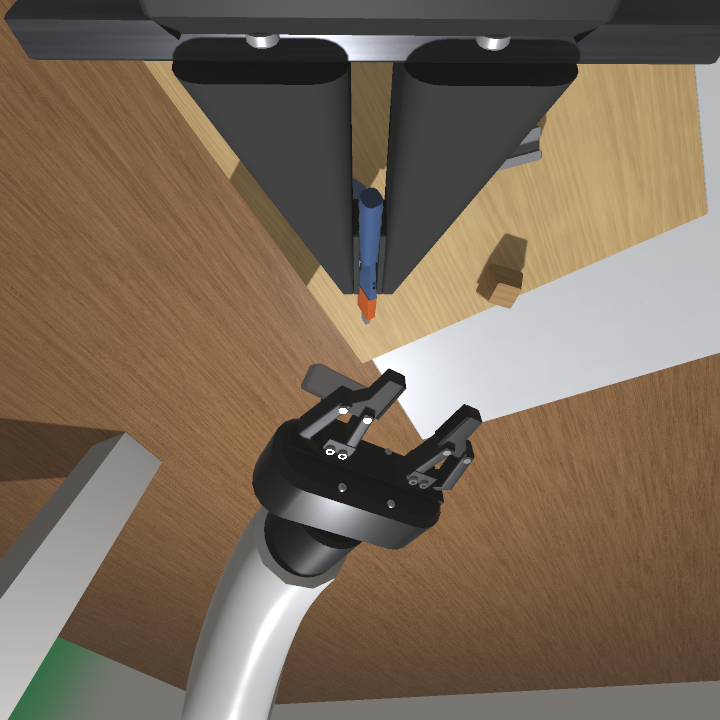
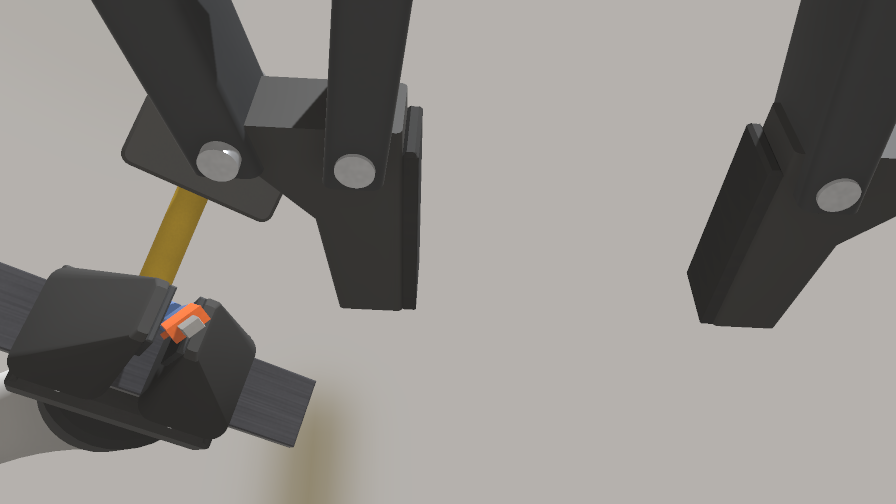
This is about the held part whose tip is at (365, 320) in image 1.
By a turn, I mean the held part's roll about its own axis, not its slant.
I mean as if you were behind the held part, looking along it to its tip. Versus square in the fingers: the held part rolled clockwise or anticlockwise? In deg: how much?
anticlockwise, 30 degrees

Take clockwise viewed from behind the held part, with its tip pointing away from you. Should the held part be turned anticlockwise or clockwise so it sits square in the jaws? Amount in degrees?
clockwise, 30 degrees

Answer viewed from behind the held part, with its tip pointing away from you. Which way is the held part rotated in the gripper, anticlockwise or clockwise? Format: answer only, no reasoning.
anticlockwise

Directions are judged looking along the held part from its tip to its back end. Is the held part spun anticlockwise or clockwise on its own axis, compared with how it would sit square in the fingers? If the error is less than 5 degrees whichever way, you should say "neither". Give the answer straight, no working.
clockwise
